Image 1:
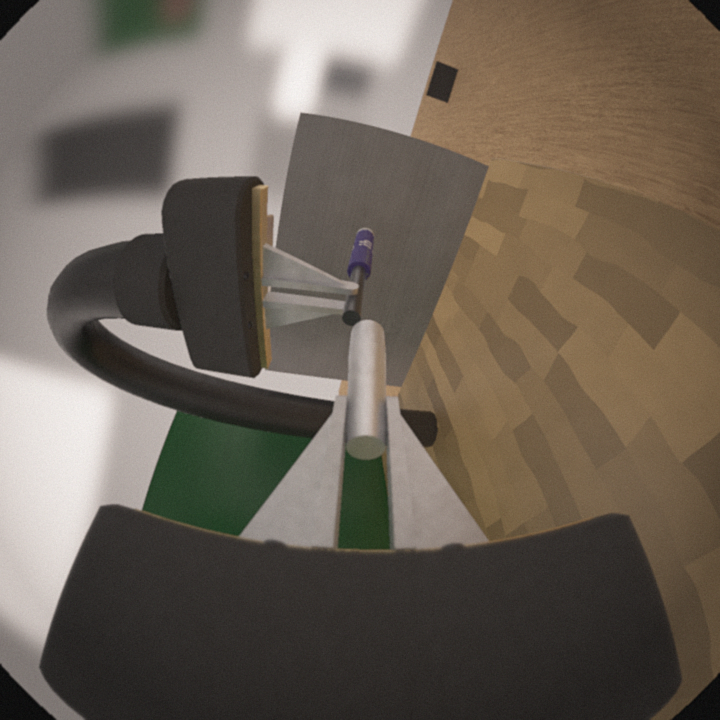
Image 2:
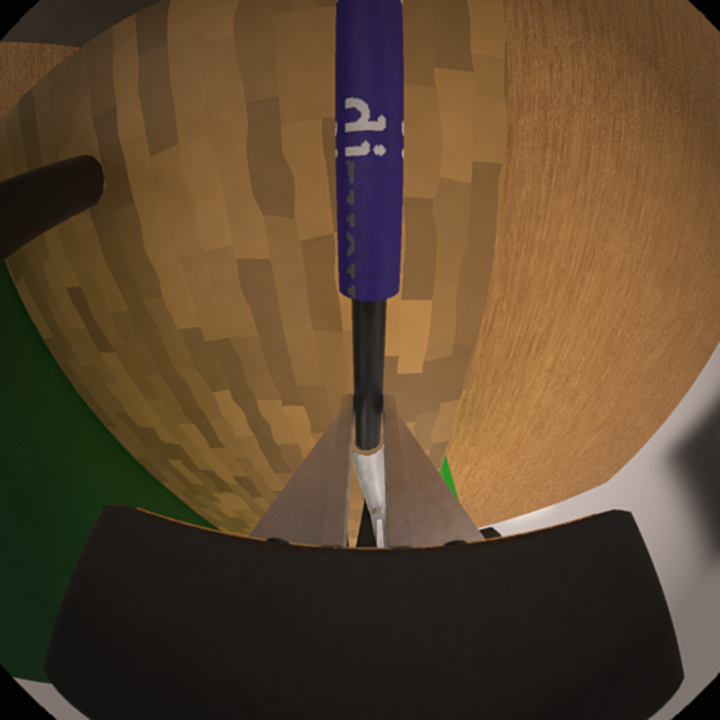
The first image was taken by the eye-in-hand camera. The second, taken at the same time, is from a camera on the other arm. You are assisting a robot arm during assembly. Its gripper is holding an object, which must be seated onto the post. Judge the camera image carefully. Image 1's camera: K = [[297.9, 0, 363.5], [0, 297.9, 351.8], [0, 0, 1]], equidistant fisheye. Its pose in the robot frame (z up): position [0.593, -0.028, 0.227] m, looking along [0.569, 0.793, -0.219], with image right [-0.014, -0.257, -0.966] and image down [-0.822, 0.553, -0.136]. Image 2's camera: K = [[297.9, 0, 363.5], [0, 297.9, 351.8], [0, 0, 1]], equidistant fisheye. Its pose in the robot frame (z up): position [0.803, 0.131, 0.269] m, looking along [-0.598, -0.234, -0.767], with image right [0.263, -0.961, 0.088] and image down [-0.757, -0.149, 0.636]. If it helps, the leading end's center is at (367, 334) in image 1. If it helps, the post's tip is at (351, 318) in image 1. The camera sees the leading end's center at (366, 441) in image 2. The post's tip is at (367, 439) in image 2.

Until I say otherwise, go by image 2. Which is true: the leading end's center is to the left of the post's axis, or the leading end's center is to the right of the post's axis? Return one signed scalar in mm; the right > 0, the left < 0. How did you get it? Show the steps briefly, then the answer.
Leading end at (366, 441), post at (367, 439)
Gap along the axis ≈ 12.4 mm
Pushed straight on, it lands at (366, 422)
Its miss has a component of 1.4 px to the left
Scale that way ≈ 2.32 px/mm
Offset = 1.4 / 2.32 = 0.6 mm
Answer: -0.6

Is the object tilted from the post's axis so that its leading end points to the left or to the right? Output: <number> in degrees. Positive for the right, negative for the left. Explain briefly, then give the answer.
Leading end at (366, 441)
50 mm back along its center line: (376, 493)
If it were straight, that would be at (366, 494)
The difference has a component of 10.2 px to the right
At about 1.69 px/mm, that's 10.2 / 1.69 = 6.0 mm
Its back end leans asin(6.0 / 50) = 7° that way, so its leading end points to the left
Answer: -7

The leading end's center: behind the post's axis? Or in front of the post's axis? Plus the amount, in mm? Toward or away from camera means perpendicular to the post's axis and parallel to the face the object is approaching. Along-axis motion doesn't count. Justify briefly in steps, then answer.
Image 2: leading end at (366, 441), post at (367, 439)
Image 1: leading end at (367, 334), post at (351, 318)
Let g be the gap along the axis, d the offset away from image 2's camera, and s the offset to the right in image 2
s ≈ -0.6 mm
In image 2 it looks 0.7 mm out along the axis: 0.66 g - 0.75 d = 0.7
In image 1 it looks 10.0 mm across the axis (right is positive): 1.0 d - 0.02 s = 10.0
Solving: g = 12.4 mm, d = 10.0 mm
Answer: 10.0 mm behind

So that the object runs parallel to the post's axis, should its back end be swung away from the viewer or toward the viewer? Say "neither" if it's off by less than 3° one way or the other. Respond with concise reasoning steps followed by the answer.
Leading end at (366, 441)
50 mm back along its center line: (376, 493)
If it were straight, that would be at (366, 494)
The difference has a component of 1.2 px away from the viewer
At about 1.4 px/mm, that's 1.2 / 1.4 = 0.9 mm
Its back end leans asin(0.9 / 50) = 1° that way, so its leading end points toward the viewer
Answer: neither
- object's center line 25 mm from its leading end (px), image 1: (367, 360)
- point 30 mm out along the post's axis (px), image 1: (345, 351)
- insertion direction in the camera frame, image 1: [0.05, -0.63, 0.77]
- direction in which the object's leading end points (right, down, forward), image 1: [0.02, -0.54, 0.84]
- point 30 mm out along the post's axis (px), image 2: (367, 479)
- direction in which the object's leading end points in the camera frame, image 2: [-0.12, -0.83, -0.54]
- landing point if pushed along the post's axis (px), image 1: (368, 321)

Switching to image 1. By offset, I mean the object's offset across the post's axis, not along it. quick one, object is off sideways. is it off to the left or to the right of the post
to the right

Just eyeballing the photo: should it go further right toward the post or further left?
It should go further left.
